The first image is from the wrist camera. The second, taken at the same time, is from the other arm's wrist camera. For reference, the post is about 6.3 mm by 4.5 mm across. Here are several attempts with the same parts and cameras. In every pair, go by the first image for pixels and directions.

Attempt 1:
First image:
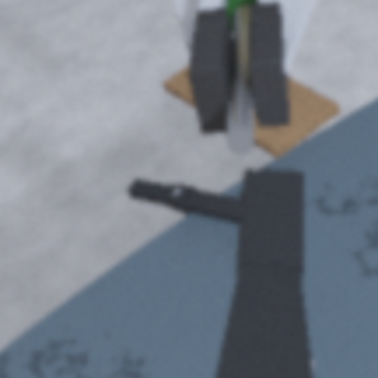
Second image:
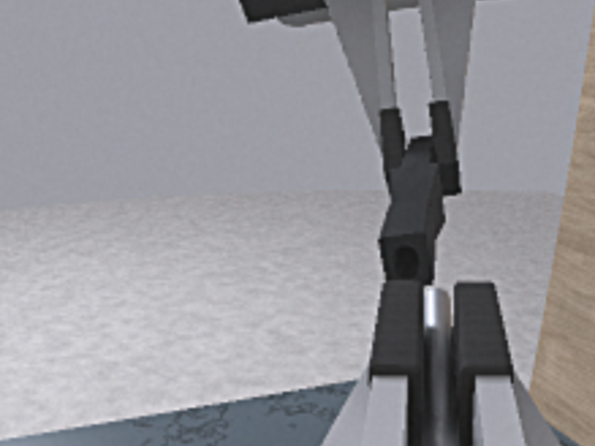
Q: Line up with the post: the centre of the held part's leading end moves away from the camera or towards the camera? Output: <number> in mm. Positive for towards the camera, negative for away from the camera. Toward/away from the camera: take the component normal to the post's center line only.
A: -1.7
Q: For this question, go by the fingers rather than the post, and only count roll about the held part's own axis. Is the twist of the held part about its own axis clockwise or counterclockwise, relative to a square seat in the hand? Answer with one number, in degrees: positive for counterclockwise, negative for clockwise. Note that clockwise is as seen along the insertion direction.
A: 0.0
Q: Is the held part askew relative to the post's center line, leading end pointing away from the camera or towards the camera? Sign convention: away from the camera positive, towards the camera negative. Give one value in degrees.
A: 0.5
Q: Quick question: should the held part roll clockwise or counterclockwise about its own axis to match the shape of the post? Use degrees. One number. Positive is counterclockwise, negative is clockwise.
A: 8.6
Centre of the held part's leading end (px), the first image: [273, 195]
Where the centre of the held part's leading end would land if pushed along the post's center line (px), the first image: [272, 133]

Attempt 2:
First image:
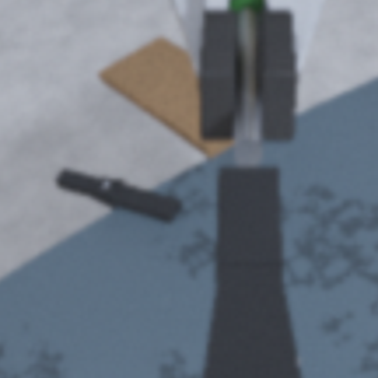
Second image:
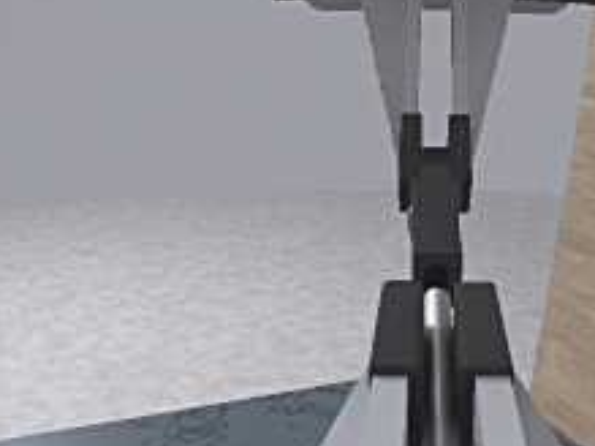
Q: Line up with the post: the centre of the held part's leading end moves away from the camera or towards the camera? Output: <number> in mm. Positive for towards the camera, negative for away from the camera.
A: 0.0
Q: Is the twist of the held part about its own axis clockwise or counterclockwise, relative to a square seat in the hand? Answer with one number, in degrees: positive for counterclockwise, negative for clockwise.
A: 0.0
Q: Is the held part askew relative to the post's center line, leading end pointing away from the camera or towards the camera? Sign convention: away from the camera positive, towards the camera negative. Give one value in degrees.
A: 0.0
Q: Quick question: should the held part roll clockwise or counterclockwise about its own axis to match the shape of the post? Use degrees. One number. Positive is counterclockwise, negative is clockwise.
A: 0.0
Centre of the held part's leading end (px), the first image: [248, 191]
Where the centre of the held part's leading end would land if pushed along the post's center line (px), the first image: [248, 153]
